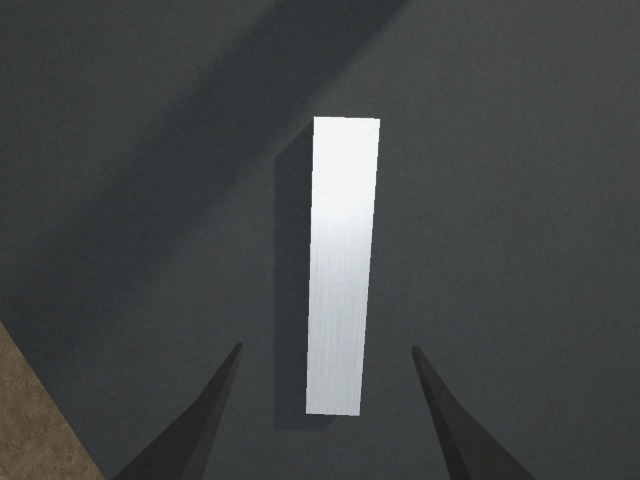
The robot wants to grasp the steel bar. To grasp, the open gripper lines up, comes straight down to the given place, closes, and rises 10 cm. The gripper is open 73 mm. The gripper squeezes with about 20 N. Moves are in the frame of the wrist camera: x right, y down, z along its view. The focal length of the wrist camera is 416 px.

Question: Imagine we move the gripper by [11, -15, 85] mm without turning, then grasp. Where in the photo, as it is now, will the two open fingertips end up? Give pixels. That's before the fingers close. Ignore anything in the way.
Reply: [284, 290] and [399, 291]

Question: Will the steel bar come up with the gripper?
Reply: No

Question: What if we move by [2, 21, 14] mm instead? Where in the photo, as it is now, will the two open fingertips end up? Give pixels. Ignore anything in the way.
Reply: [253, 385] and [410, 387]

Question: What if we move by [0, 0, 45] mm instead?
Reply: [258, 325] and [393, 327]
